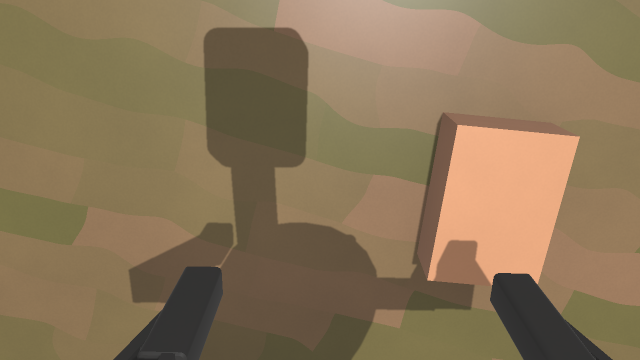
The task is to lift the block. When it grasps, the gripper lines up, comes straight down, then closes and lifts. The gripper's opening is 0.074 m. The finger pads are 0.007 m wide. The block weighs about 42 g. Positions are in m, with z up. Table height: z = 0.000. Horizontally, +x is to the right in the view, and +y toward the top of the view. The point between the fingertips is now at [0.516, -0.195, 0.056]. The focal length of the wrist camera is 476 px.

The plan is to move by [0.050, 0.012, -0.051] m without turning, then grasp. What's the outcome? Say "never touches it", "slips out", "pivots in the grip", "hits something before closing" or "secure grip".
secure grip

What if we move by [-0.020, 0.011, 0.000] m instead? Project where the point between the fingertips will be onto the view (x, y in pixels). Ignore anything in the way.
[281, 249]

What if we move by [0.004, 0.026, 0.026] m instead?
[385, 242]

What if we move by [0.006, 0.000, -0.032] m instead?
[367, 234]
